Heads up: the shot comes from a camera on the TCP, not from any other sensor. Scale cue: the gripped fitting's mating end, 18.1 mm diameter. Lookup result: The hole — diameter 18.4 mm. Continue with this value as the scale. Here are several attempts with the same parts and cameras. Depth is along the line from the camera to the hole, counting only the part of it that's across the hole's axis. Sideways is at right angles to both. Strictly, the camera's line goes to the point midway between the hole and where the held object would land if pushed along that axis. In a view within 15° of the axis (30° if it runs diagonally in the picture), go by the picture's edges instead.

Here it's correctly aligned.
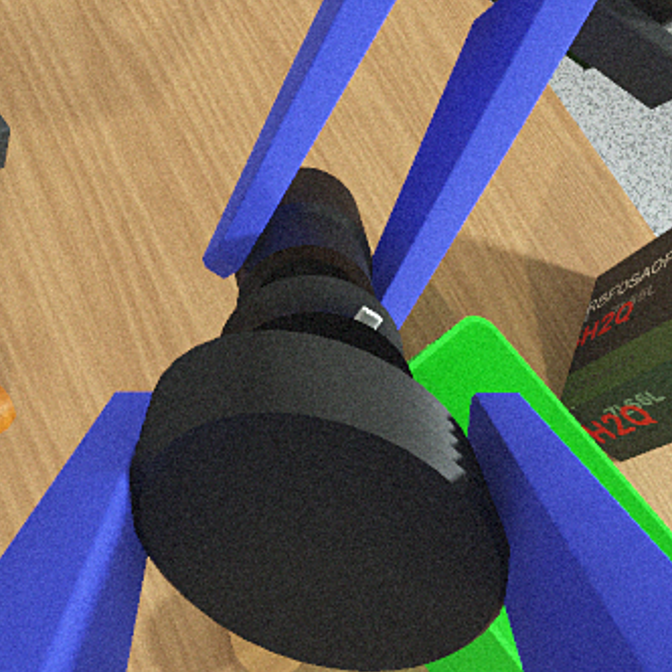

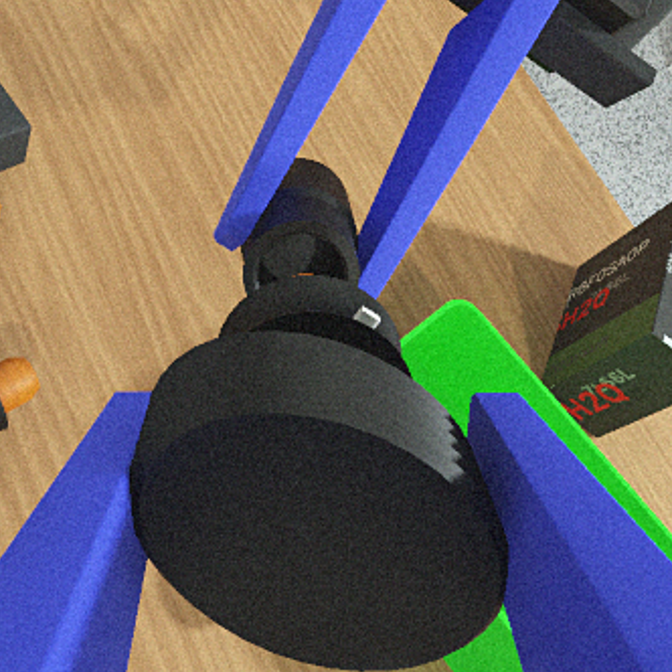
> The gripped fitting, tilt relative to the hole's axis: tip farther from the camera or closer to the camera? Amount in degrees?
0 degrees
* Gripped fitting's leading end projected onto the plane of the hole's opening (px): [300, 255]
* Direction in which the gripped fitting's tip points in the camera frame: [0.03, -0.37, 0.93]

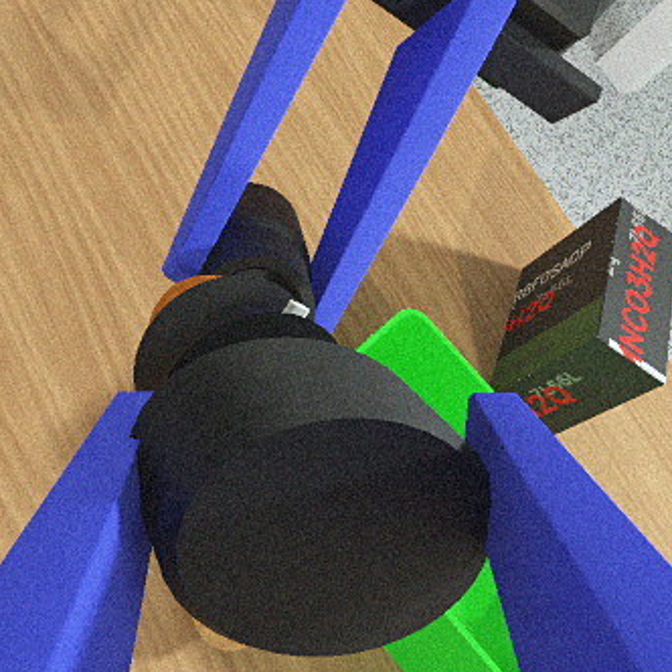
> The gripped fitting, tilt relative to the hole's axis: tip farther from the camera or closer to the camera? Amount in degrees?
1 degree closer
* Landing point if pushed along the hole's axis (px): [197, 268]
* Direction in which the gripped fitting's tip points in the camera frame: [-0.34, -0.37, 0.86]

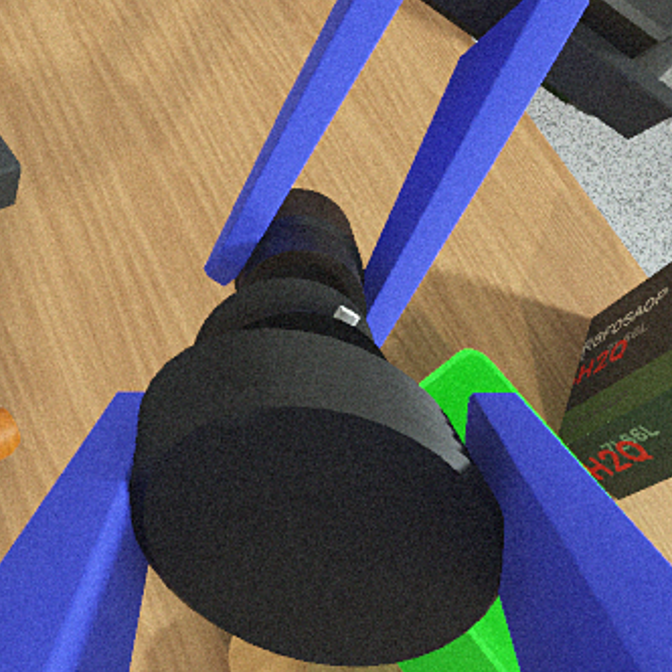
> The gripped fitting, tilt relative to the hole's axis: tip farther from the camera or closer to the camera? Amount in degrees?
3 degrees closer
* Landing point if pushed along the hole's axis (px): [273, 300]
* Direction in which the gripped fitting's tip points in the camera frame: [-0.07, -0.34, 0.94]

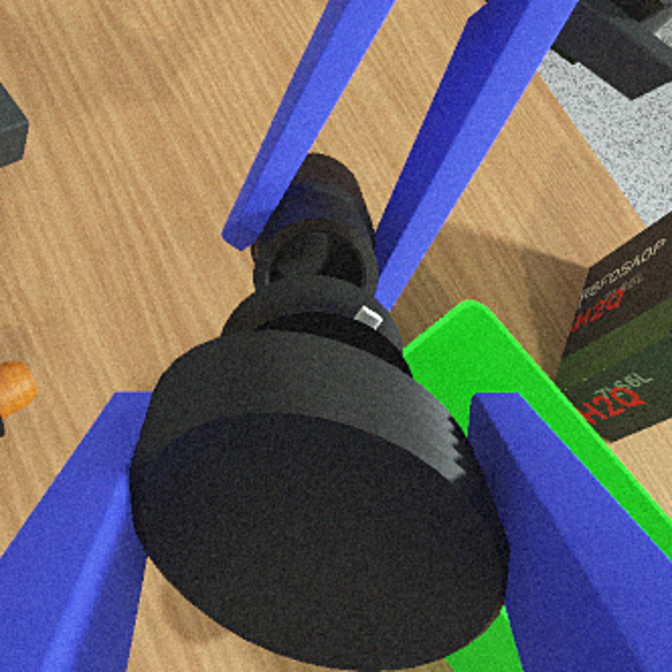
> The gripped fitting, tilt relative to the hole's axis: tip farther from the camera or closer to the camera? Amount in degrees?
0 degrees
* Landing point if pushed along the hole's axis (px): [303, 274]
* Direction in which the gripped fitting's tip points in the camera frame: [0.04, -0.37, 0.93]

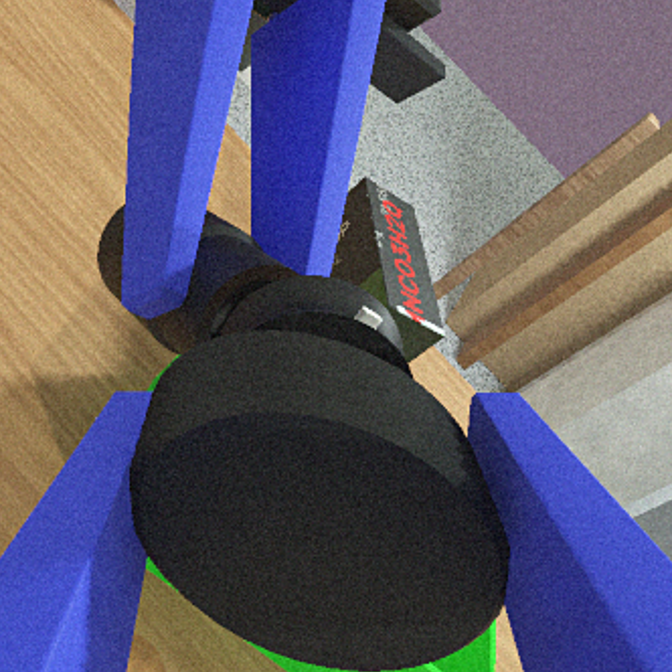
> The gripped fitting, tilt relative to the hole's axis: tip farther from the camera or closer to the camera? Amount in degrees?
23 degrees farther
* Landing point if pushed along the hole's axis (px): [295, 306]
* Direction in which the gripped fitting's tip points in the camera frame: [0.04, -0.37, 0.93]

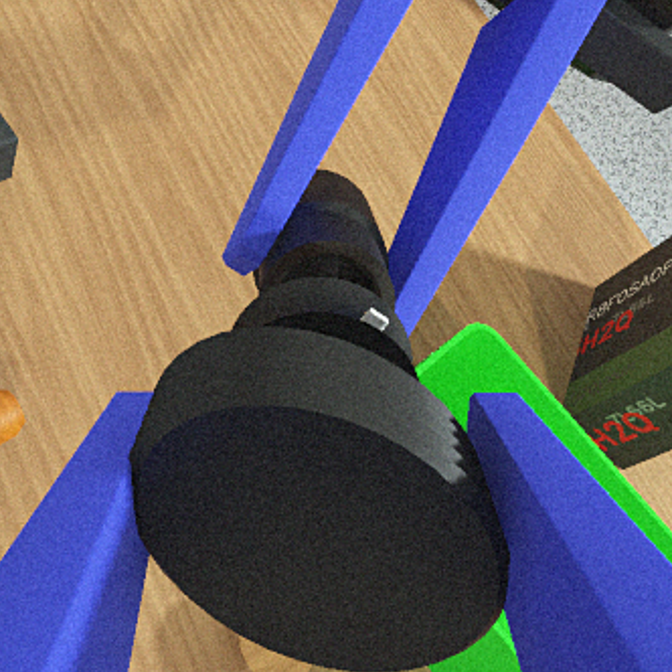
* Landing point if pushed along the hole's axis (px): [316, 308]
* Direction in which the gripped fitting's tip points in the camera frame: [0.08, -0.35, 0.93]

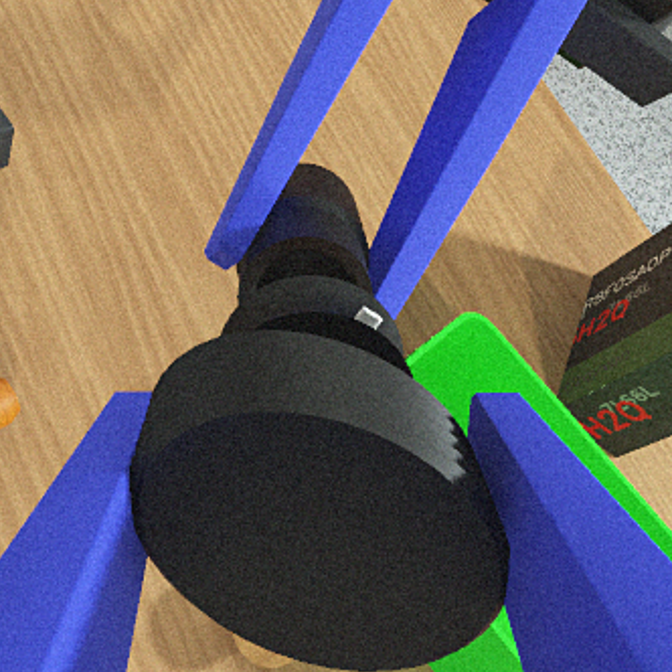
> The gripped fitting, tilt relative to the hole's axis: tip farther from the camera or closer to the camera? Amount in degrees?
0 degrees
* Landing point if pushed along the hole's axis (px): [305, 300]
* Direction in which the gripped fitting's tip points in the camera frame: [0.04, -0.37, 0.93]
